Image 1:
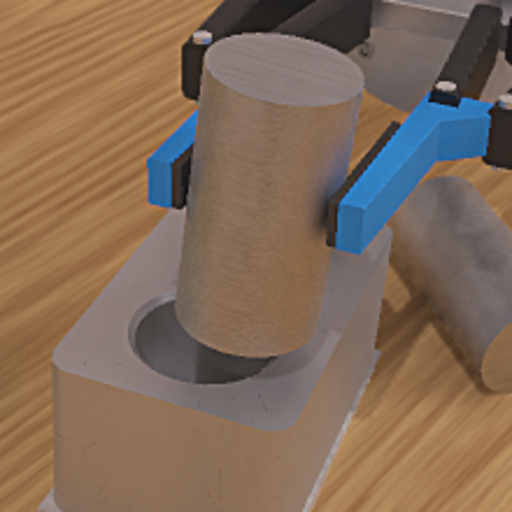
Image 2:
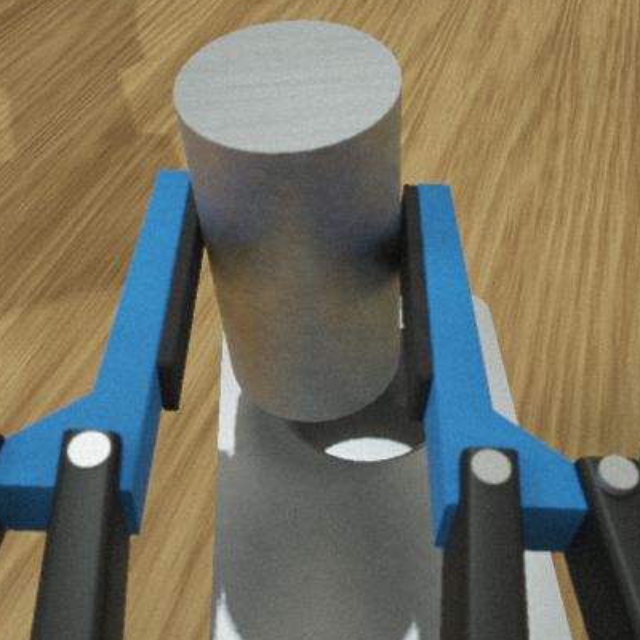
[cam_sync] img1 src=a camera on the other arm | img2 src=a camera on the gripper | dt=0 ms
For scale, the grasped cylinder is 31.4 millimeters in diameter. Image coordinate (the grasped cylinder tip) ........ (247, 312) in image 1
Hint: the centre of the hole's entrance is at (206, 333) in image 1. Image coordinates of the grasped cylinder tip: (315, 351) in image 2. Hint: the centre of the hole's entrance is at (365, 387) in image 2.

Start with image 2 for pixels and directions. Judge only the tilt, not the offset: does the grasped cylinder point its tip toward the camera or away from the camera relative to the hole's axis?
Away
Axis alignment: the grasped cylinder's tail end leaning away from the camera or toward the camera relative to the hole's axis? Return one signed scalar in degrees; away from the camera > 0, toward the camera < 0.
-3
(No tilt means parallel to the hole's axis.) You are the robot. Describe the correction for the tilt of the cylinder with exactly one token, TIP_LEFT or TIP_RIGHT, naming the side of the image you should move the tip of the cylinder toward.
TIP_LEFT
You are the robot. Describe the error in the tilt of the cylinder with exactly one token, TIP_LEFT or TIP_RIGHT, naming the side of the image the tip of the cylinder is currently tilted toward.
TIP_RIGHT
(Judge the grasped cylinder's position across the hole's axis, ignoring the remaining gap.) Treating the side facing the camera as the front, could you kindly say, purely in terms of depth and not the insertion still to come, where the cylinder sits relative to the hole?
Behind it
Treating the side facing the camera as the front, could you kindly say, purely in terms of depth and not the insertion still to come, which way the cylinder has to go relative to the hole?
Toward the front
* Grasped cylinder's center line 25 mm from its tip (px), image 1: (262, 215)
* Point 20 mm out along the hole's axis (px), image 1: (211, 261)
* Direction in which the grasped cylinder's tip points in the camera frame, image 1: [-0.18, 0.83, 0.52]
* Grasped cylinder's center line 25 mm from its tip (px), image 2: (305, 256)
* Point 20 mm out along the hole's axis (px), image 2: (366, 315)
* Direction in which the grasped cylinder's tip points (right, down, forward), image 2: [0.06, 0.68, 0.73]
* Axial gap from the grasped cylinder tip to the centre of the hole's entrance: 10.0 mm
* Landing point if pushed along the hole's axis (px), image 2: (316, 385)
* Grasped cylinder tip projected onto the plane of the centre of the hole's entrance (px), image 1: (244, 347)
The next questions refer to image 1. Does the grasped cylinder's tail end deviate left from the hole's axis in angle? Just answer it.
No
